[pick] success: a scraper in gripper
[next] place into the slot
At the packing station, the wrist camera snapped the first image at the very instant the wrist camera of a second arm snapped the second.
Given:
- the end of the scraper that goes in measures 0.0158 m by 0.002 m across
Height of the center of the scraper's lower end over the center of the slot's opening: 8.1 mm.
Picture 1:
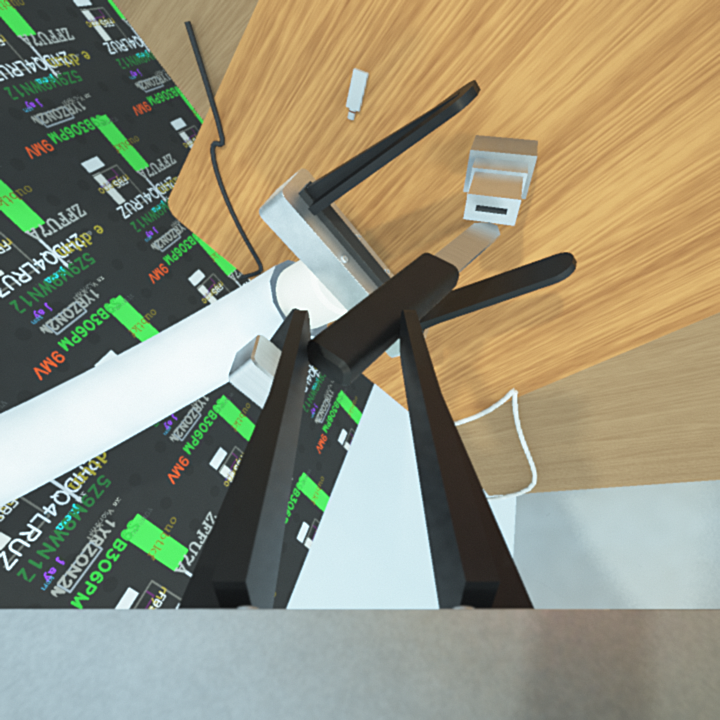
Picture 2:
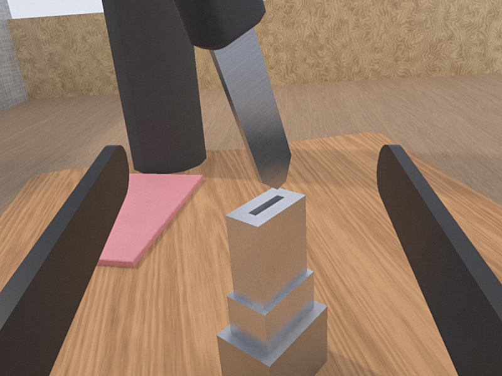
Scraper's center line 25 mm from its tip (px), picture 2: (262, 128)
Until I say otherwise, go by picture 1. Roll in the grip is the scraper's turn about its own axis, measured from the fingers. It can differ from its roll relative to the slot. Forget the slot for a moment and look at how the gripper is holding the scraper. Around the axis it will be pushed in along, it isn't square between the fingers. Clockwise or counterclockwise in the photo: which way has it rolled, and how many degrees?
clockwise, 5.5 degrees
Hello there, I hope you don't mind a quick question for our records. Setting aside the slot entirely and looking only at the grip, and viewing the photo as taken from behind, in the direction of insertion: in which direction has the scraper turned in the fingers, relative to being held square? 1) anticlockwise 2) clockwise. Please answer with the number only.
2
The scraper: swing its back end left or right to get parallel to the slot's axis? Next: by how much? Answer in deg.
21.1° right
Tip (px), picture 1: (493, 224)
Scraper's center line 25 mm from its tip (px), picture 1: (471, 242)
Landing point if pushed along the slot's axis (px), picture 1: (494, 218)
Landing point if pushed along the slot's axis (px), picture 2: (281, 205)
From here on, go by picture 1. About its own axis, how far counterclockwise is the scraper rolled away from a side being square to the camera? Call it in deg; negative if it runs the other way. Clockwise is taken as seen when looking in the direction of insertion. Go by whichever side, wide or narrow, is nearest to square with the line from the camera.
28.8
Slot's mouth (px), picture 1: (491, 209)
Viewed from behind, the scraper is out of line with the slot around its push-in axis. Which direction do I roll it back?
Counterclockwise
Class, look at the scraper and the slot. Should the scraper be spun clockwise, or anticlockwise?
anticlockwise
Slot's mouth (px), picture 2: (266, 204)
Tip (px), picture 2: (280, 185)
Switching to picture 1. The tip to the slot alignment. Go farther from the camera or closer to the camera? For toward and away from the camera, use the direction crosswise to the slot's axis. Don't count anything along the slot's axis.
Closer
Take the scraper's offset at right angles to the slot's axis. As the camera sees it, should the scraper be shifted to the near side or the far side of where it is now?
the near side
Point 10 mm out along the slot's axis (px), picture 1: (489, 217)
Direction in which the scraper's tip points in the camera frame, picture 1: [0.63, -0.55, 0.55]
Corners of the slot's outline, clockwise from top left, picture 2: (247, 213), (277, 195), (284, 197), (255, 215)
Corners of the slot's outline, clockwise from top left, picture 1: (476, 204), (507, 208), (506, 214), (475, 210)
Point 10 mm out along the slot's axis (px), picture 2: (265, 180)
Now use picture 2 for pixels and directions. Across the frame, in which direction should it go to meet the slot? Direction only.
left
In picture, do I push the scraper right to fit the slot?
No
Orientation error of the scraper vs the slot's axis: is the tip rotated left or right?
Right
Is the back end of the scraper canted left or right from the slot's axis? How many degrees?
12.3° left
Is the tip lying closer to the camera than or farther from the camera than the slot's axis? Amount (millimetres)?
1 mm closer
